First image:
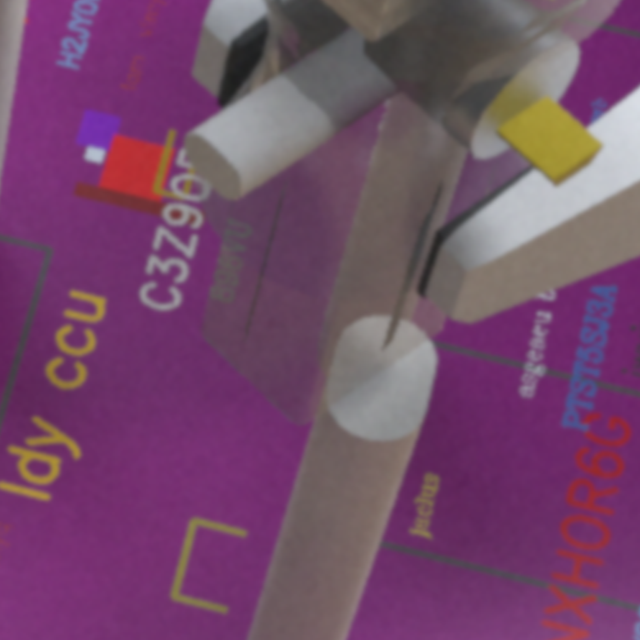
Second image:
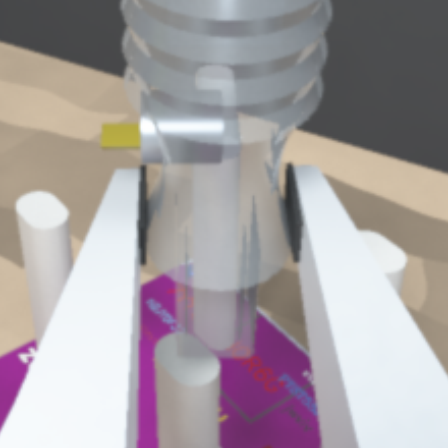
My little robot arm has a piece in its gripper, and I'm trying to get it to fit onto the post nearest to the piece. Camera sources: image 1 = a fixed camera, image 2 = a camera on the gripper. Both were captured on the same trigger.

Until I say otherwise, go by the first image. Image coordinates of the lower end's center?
(320, 330)
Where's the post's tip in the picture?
(381, 377)
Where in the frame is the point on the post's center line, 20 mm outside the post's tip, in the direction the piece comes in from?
(423, 247)
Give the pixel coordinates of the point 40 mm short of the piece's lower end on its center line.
(408, 32)
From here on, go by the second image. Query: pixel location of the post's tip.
(186, 358)
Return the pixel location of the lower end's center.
(213, 320)
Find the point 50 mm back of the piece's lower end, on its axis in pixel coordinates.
(222, 90)
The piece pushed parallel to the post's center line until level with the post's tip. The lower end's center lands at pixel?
(213, 341)
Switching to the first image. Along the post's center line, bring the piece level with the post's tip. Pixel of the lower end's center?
(310, 365)
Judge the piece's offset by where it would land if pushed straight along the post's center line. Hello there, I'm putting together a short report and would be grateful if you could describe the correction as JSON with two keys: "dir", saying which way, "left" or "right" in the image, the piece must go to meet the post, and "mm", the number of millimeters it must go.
{"dir": "right", "mm": 6.4}
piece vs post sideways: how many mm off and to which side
6.4 mm, left
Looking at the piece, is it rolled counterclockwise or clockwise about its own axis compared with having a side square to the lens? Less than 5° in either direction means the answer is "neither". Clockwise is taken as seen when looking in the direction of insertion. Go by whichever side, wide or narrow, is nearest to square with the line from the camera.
Clockwise
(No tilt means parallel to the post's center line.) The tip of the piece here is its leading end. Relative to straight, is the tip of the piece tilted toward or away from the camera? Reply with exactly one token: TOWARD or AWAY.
TOWARD
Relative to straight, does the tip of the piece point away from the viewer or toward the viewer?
toward
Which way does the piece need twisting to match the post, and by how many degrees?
Counterclockwise, 35°
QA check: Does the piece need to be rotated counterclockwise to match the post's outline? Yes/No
Yes
